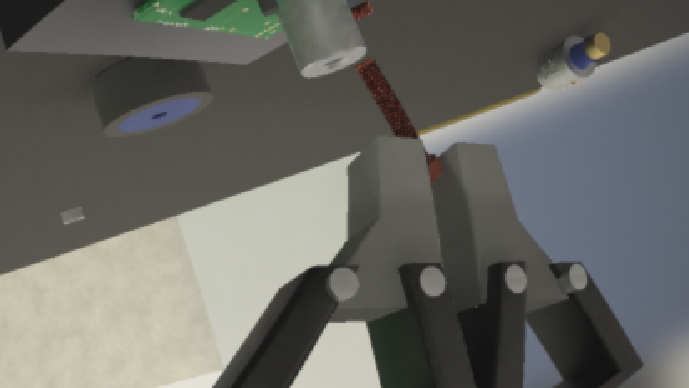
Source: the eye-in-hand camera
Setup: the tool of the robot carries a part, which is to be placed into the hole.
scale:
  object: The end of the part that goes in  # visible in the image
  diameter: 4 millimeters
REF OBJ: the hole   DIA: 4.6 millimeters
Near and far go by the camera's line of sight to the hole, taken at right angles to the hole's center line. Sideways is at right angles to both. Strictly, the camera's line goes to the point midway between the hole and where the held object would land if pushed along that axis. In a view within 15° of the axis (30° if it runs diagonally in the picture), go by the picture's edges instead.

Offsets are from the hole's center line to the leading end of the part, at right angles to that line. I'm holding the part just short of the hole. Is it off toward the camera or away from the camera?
It's off toward the camera.

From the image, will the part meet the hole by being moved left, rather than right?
Yes

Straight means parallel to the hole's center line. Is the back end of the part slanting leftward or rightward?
It slants rightward.

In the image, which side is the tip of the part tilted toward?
Left

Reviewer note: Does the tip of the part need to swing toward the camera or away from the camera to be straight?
The tip needs to swing 19° away from the camera.

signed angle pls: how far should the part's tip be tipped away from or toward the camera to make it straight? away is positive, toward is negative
+19°
